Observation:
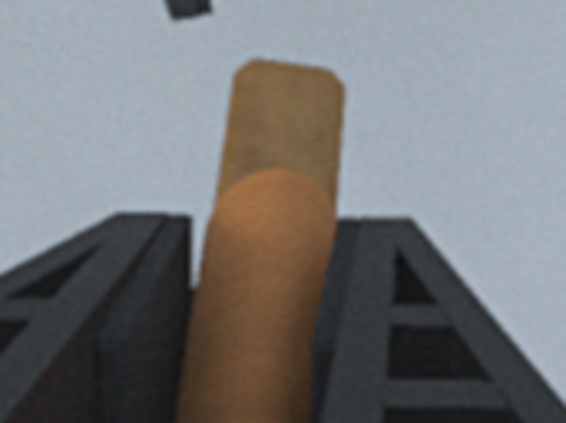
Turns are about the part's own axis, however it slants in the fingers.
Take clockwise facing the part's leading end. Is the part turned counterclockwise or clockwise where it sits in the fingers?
Counterclockwise

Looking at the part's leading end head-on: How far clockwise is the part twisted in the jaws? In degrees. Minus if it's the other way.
-11

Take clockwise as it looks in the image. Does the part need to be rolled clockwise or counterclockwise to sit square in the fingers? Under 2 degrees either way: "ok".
Counterclockwise

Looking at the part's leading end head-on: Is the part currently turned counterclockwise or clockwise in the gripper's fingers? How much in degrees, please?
Counterclockwise, 11 degrees
